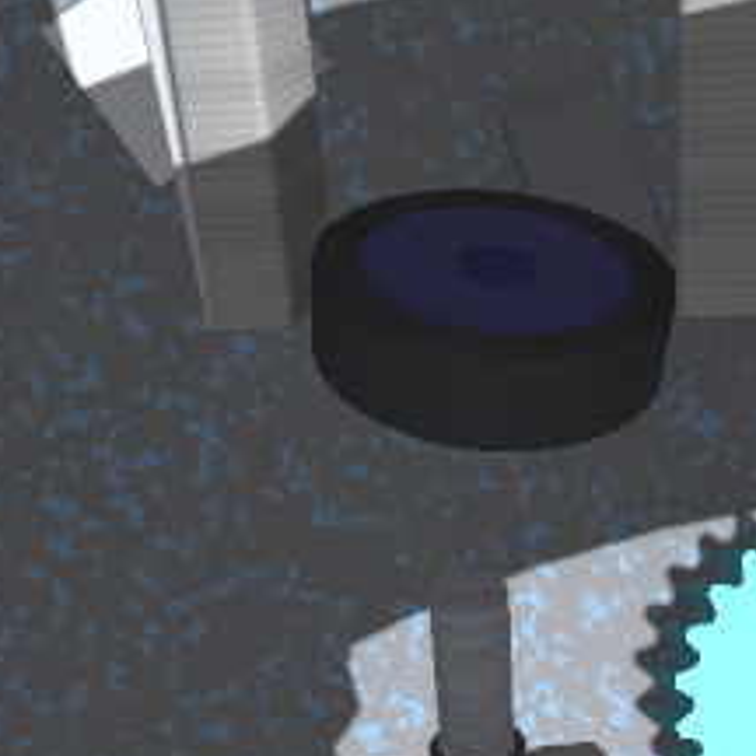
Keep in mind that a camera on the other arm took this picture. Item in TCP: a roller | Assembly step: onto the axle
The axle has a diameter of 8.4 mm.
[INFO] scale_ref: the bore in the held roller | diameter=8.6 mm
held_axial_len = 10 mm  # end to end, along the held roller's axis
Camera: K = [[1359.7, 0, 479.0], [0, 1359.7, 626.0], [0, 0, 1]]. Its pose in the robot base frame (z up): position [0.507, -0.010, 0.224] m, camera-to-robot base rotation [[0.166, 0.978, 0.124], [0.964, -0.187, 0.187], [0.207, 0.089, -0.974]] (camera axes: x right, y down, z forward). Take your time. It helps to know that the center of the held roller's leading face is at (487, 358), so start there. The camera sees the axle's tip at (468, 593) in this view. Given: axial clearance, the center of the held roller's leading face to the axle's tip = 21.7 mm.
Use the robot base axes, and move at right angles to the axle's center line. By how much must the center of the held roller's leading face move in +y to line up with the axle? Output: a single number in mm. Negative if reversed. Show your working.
Move right ≈ -3.0 mm, along [0.12, 0.97, 0.21]
Move away from the camera ≈ -9.3 mm, along [-0.48, 0.24, -0.84]
y: -3.0 × 0.97 + -9.3 × 0.24 = -5.1 mm
Answer: -5.1

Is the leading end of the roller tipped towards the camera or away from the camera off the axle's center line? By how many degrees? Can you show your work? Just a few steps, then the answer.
If it were straight, the roller would be seen about 65° from end-on
It's seen about 60° from end-on
Its rear end leans 65 - 60 = 5° towards the camera, so its leading end points away from the camera
Answer: away, 5°

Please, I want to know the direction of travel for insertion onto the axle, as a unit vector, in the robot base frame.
[0.87, 0.00, -0.50]

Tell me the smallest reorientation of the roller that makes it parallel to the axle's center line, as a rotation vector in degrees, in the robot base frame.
[3, -6, 5]

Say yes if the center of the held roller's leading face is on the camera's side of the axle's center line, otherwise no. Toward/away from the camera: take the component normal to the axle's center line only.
no

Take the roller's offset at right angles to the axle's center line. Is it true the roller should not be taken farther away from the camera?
Yes

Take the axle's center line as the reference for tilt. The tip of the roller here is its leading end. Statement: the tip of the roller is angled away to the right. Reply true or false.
false

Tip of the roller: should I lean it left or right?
Right.

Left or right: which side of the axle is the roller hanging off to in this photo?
right
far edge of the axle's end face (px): (468, 570)
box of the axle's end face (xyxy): [428, 570, 509, 617]
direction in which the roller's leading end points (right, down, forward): [-0.09, 0.75, 0.65]
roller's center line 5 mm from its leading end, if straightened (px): (485, 311)
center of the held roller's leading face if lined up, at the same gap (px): (458, 403)
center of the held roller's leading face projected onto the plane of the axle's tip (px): (494, 542)
